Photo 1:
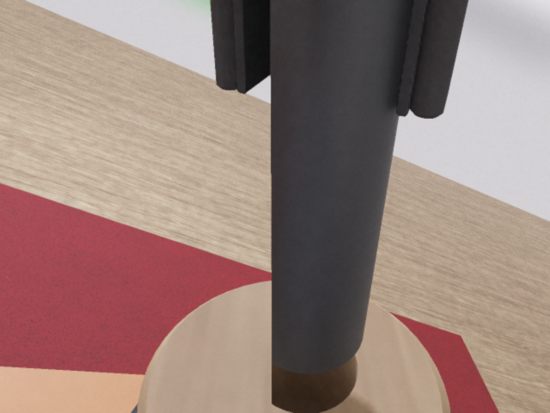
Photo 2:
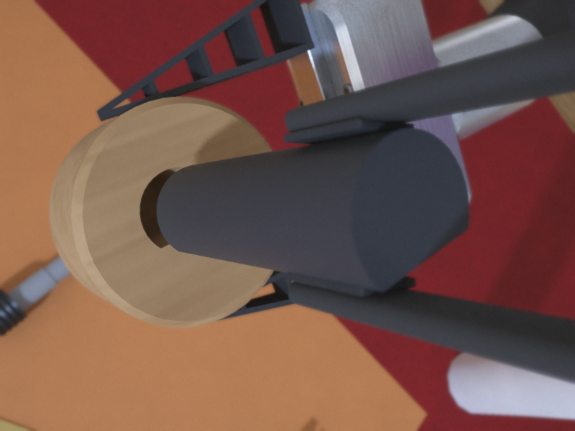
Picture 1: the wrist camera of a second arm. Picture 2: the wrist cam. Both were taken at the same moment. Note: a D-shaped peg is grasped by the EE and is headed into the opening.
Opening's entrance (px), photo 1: (303, 363)
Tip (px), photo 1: (305, 323)
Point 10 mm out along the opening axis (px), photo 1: (304, 334)
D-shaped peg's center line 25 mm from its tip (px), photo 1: (310, 232)
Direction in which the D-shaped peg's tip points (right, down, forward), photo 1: [0.00, 0.83, 0.55]
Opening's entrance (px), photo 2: (182, 210)
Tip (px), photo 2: (201, 210)
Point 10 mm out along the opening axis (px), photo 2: (196, 210)
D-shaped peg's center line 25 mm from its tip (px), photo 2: (246, 211)
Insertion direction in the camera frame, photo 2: [-0.56, -0.01, 0.83]
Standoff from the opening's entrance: 13.5 mm
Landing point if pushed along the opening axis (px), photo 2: (182, 210)
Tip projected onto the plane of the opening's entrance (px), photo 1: (302, 363)
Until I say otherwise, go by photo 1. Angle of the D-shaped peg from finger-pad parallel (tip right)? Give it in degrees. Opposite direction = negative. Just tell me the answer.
0
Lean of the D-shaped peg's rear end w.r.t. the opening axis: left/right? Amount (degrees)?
0 deg
